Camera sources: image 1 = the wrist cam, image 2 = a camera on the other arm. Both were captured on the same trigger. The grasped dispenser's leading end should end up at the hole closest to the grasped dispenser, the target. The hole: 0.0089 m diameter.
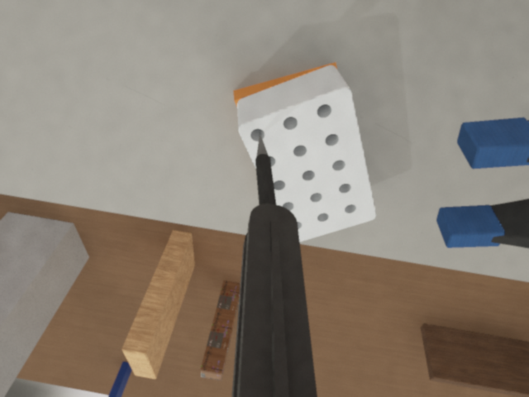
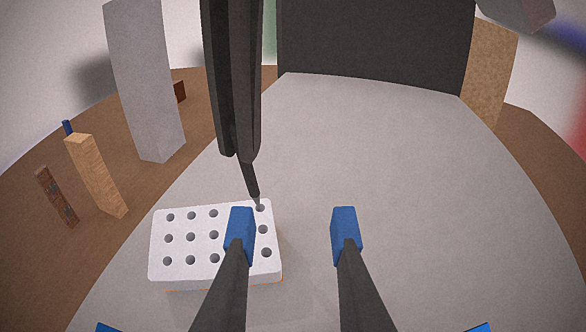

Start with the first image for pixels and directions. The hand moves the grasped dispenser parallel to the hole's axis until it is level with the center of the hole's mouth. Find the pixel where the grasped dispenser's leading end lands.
x=260, y=135

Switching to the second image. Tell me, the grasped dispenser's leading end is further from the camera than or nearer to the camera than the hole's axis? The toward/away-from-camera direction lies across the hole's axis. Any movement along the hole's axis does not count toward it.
Nearer

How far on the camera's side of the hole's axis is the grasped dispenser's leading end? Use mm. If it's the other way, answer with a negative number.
+1

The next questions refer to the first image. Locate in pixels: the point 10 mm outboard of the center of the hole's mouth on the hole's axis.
x=258, y=143

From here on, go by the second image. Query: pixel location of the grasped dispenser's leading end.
x=259, y=208

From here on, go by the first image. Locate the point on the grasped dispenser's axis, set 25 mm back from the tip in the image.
x=263, y=162

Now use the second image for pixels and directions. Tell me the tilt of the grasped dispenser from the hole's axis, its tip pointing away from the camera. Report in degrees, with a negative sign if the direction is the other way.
-2

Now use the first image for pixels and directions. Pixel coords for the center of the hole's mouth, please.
x=257, y=135

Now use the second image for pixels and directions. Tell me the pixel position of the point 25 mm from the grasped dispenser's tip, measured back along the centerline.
x=254, y=191

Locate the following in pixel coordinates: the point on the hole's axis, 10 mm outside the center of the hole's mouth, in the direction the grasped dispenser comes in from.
x=259, y=201

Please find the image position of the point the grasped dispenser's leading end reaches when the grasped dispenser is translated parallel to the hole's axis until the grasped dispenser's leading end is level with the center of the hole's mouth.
x=259, y=209

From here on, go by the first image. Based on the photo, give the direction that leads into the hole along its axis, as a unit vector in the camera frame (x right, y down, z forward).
[-0.08, -0.64, 0.76]

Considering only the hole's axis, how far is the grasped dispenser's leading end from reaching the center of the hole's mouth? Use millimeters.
2 mm

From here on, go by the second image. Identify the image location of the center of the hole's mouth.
x=260, y=207

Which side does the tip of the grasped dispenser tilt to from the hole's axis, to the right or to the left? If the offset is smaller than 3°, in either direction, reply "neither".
Right

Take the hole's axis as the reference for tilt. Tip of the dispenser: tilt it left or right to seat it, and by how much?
Left by 5°

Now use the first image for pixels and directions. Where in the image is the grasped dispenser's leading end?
x=260, y=136
